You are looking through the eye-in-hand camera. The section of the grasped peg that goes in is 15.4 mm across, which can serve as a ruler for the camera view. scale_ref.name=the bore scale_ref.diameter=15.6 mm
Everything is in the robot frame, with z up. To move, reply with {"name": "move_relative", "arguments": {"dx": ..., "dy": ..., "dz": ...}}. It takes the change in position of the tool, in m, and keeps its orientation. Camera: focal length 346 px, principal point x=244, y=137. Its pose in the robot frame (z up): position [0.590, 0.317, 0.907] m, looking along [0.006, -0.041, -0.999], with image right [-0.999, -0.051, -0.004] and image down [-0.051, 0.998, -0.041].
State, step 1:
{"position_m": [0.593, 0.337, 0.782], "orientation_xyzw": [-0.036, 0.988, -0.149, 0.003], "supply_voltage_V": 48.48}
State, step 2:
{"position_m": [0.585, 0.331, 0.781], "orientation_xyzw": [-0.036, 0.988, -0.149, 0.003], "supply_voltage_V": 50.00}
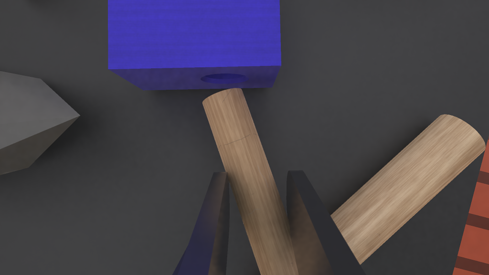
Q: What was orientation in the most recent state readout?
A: [-0.036, 0.988, -0.149, 0.003]
